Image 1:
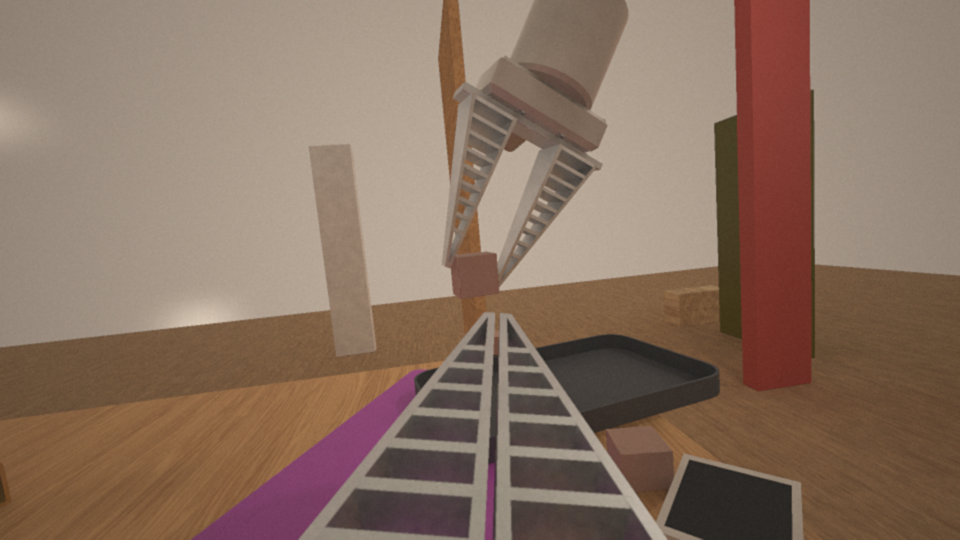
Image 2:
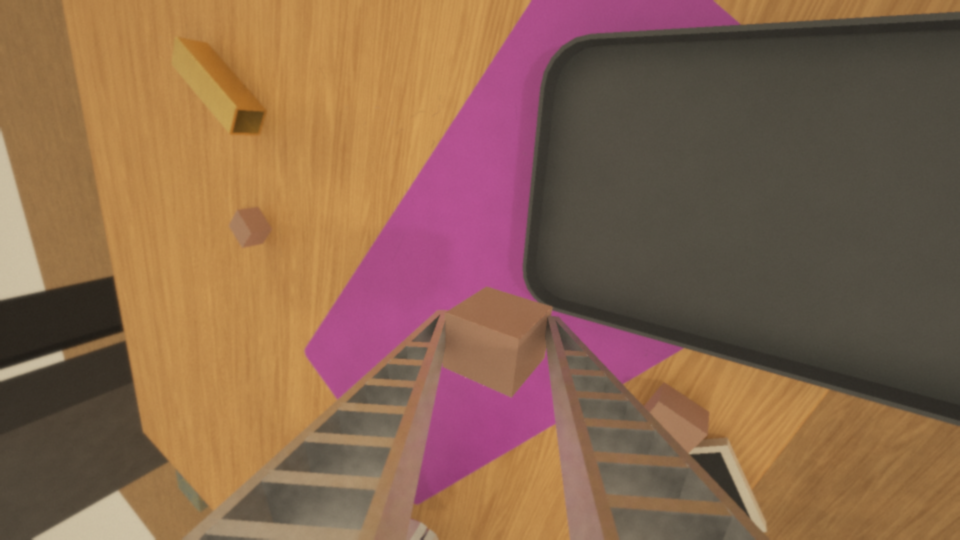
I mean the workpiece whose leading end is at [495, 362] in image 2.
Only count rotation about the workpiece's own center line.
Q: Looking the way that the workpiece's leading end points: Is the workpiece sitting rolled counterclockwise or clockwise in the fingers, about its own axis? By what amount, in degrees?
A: Clockwise, 28°
